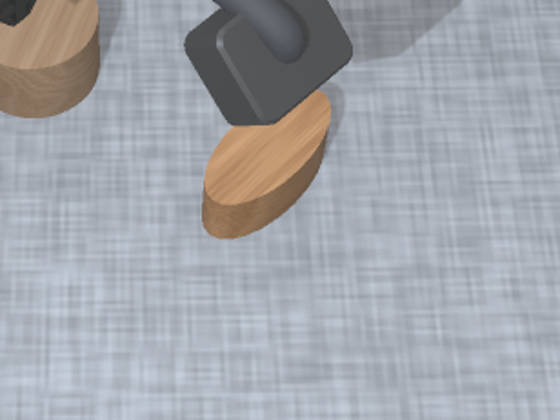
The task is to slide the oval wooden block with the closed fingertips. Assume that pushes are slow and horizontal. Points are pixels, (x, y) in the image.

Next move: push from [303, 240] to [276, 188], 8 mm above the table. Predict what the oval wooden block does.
It slides along with almost no turn.

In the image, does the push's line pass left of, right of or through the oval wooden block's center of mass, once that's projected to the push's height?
Through it

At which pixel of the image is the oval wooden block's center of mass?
[266, 163]

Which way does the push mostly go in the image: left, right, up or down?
up
